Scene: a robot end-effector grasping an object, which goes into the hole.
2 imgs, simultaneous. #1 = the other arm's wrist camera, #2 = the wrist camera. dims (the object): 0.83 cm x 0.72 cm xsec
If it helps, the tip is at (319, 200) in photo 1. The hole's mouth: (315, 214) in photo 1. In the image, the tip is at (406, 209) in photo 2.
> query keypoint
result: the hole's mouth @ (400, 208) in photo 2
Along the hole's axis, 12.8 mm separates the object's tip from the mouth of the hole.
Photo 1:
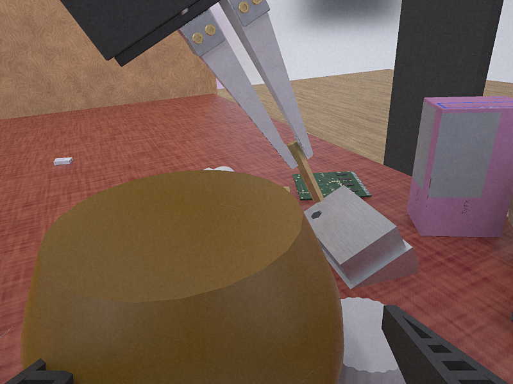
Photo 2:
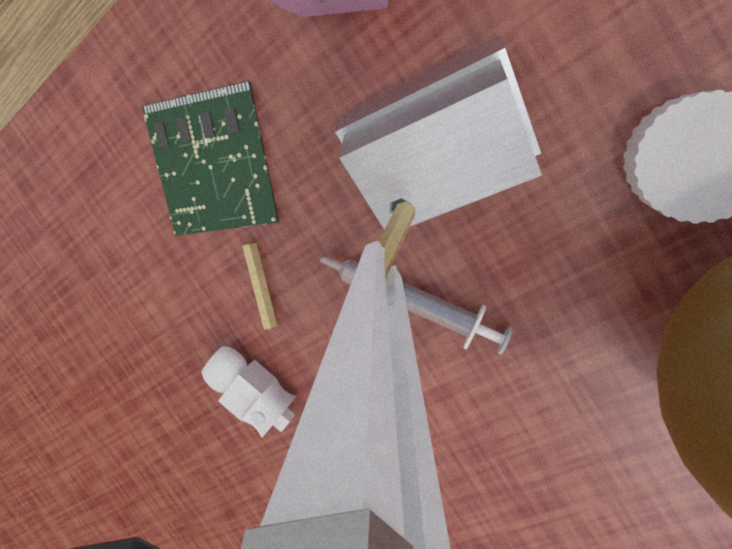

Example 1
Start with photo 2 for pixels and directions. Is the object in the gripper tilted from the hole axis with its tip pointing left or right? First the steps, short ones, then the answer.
Tip at (406, 209)
20 mm back along its center line: (391, 239)
If it were straight, that would be at (406, 241)
The difference has a component of 14.7 px left
At about 2.76 px/mm, that's 14.7 / 2.76 = 5.3 mm
Its tail end leans asin(5.3 / 20) = 15° that way, so its tip points right
Answer: Right

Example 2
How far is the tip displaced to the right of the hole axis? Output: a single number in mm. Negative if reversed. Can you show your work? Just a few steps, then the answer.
Tip at (406, 209), hole at (400, 208)
Gap along the axis ≈ 12.8 mm
Pushed straight in, it lands at (406, 191)
Its miss has a component of 5.8 px right
Scale that way ≈ 2.41 px/mm
Offset = 5.8 / 2.41 = 2.4 mm
Answer: 2.4

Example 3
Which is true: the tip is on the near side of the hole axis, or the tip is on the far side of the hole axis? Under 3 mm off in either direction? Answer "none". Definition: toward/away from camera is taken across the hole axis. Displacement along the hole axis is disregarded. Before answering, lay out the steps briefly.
Photo 2: tip at (406, 209), hole at (400, 208)
Photo 1: tip at (319, 200), hole at (315, 214)
Let g be the gap along the axis, d the offset away from photo 2's camera, and s the offset to the right in photo 2
s ≈ 2.4 mm
In photo 2 it looks 0.4 mm out along the axis: 0.57 g + 0.82 d - 0.01 s = 0.4
In photo 1 it looks 7.3 mm out along the axis: 0.8 g + 0.2 d - 0.57 s = 7.3
Solving: g = 13.0 mm, d = -8.5 mm
Answer: Near side
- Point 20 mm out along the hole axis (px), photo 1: (304, 195)
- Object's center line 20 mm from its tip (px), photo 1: (307, 176)
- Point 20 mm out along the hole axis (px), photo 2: (399, 237)
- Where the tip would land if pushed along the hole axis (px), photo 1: (326, 212)

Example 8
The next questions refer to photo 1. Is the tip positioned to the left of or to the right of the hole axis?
Right

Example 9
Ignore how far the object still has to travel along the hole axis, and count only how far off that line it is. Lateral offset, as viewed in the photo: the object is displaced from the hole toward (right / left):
Right
